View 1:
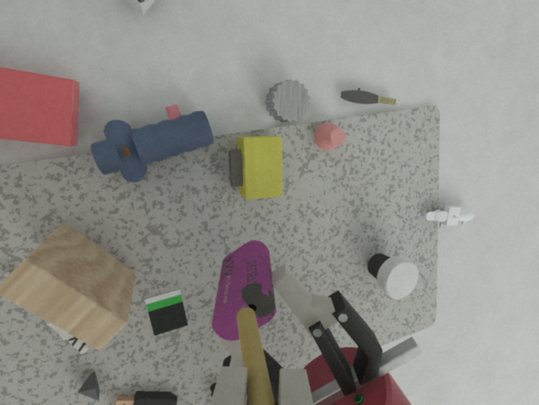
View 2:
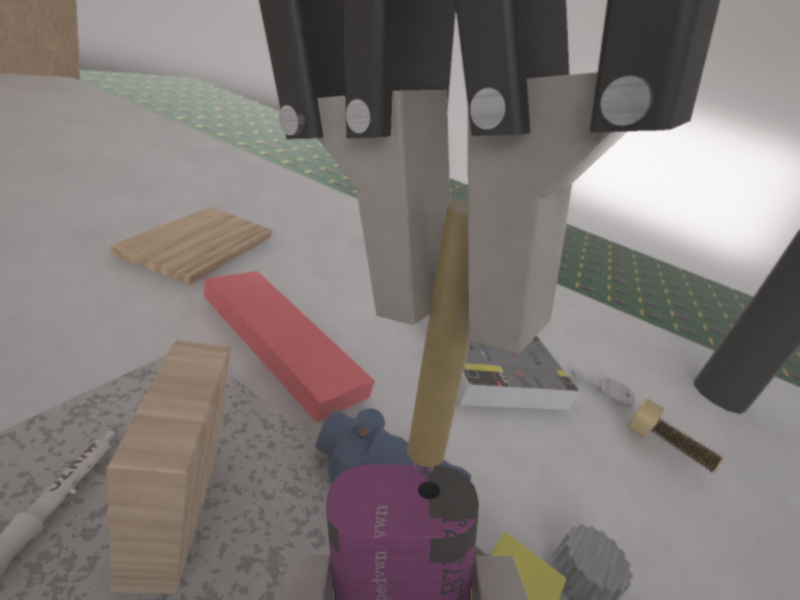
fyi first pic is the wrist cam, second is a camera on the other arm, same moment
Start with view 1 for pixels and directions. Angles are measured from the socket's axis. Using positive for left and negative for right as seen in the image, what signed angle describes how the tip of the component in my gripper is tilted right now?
8°
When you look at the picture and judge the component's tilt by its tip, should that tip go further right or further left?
The tip should go further right.
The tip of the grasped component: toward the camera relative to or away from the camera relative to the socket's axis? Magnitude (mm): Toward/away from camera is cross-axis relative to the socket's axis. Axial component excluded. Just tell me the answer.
Toward, 2.2 mm
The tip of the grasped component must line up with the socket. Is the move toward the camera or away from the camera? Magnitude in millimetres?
Away, 2.2 mm
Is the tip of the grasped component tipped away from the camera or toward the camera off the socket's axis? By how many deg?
Away, 1 degree
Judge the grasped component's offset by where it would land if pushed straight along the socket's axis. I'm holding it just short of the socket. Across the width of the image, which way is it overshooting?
To the left.
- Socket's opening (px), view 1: (251, 308)
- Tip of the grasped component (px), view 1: (244, 308)
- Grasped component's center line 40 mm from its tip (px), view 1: (258, 388)
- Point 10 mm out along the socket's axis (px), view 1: (251, 324)
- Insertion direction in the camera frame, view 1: [-0.06, -0.31, 0.95]
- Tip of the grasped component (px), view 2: (423, 466)
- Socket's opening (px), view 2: (429, 490)
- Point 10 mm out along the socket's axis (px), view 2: (430, 452)
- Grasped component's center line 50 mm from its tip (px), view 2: (464, 250)
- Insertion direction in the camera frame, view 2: [0.00, 0.92, 0.40]
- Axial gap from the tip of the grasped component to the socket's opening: 2.9 mm
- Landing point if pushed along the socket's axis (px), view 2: (423, 477)
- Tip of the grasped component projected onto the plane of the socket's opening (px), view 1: (244, 304)
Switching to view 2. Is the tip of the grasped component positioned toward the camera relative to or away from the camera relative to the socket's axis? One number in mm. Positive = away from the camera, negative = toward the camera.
3.4
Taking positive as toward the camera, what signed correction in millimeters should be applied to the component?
+3.4 mm
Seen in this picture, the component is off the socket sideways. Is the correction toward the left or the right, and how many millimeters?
Toward the right, 1.3 mm
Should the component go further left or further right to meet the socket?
right
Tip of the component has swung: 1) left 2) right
1
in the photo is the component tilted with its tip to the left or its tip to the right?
left
